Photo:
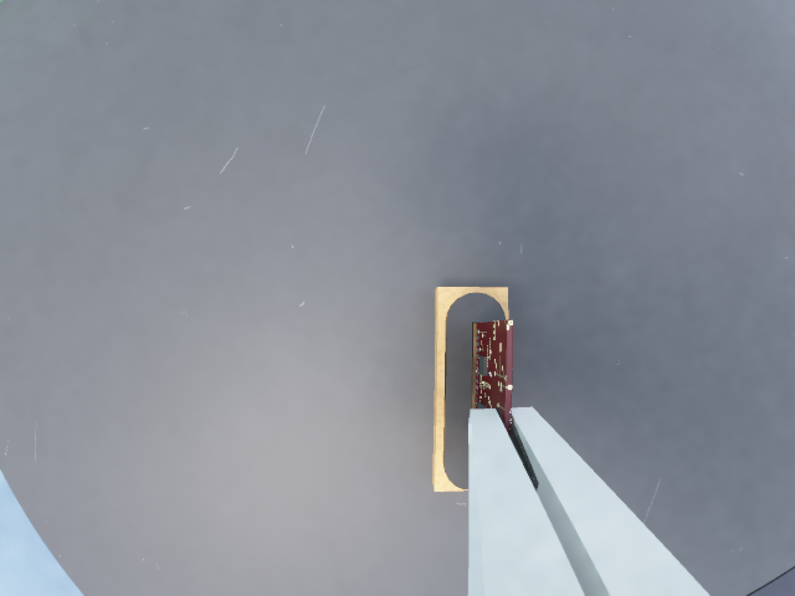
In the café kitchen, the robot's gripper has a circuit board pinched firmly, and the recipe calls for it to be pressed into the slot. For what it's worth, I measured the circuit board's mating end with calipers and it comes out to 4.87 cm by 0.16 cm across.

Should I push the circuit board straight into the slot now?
Yes. It's lined up and straight, so push it straight in.
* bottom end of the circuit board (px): [477, 397]
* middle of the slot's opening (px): [475, 394]
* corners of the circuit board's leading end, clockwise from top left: [476, 324], [481, 324], [477, 464], [472, 465]
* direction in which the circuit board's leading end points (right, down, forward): [-0.01, 0.08, 1.00]
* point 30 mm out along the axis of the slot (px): [496, 411]

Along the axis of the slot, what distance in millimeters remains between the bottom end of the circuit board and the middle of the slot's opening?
Unclear from nearly end-on: about 2 to 16 mm. A side view would help.
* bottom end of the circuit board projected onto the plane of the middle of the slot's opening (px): [475, 394]
